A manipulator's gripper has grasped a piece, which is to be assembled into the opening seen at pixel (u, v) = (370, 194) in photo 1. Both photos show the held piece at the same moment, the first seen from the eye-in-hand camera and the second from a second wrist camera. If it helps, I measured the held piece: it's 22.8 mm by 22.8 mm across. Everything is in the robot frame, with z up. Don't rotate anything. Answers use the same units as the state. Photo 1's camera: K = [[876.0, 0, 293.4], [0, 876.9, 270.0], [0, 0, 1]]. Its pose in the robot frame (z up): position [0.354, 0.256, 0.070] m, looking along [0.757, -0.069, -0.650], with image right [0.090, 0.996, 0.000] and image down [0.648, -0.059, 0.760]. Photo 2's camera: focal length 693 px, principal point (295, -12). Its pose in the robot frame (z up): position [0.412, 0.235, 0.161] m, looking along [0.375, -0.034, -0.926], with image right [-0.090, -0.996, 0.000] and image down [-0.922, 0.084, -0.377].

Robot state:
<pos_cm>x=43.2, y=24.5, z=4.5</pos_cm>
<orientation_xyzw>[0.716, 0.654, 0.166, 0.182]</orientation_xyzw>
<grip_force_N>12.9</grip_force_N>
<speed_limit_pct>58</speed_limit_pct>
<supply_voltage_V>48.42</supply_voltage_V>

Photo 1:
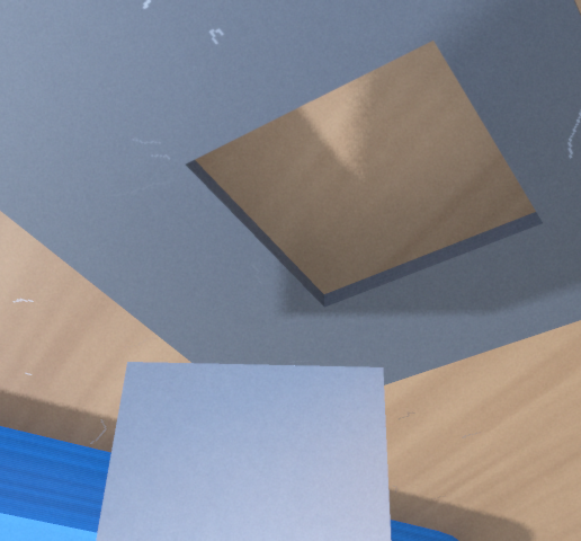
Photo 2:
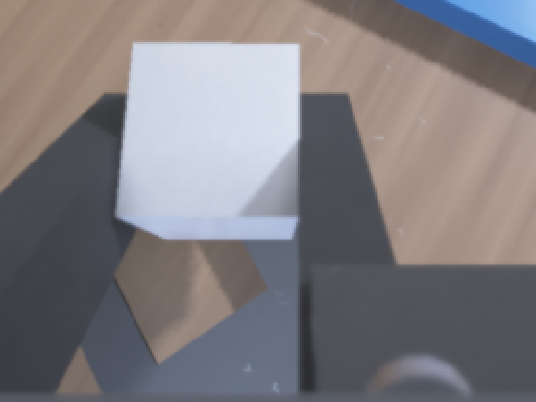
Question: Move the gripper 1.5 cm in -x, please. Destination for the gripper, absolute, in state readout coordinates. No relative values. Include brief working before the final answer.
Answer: Now at x=43.2, y=24.5, z=4.5
Move by x=-1.5, y=0.0, z=0.0
x: 43.2 - 1.5 = 41.7
y: 24.5 + 0.0 = 24.5
z: 4.5 + 0.0 = 4.5
So: x=41.7, y=24.5, z=4.5
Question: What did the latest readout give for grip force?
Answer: 12.9 N
